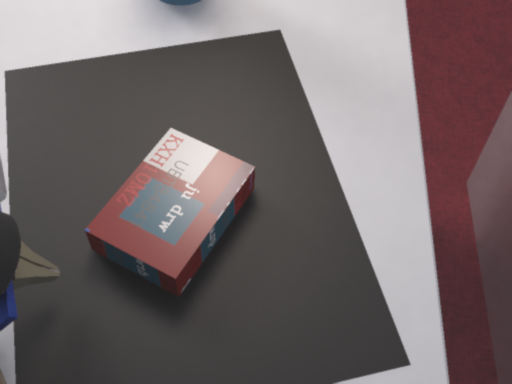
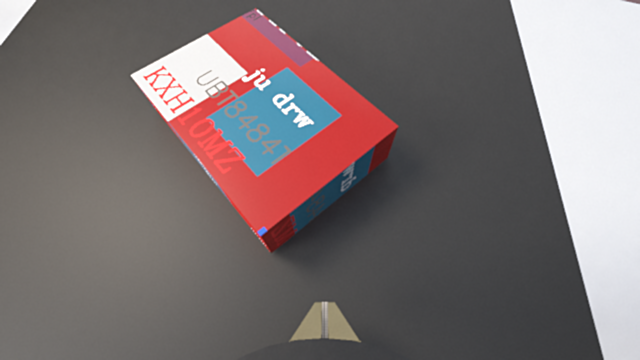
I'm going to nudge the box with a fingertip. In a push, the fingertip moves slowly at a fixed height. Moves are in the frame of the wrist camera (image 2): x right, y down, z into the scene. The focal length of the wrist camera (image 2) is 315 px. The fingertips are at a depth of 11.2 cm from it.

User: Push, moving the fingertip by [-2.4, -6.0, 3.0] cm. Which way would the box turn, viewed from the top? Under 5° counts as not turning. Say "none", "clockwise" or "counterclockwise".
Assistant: none

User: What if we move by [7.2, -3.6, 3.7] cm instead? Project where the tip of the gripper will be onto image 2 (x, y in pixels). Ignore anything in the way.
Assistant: [476, 202]

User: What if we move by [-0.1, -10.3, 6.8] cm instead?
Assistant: [321, 80]
